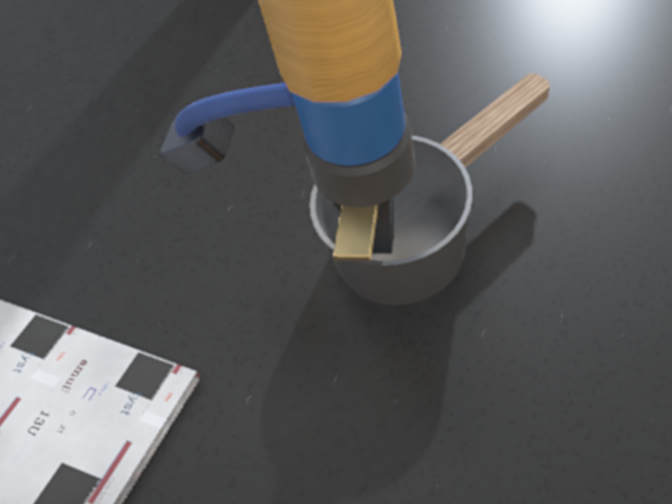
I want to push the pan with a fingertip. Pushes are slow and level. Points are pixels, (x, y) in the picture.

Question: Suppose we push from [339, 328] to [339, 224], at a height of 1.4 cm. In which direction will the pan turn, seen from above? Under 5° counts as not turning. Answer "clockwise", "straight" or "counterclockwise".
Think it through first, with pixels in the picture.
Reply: In the picture, it goes mostly up.
The center of mass is at [404, 220]. Projected to the push's height, it's at [406, 231].
The push's line passes left of the center of mass.
Pushing up, left of the center of mass, turns it clockwise.
Answer: clockwise
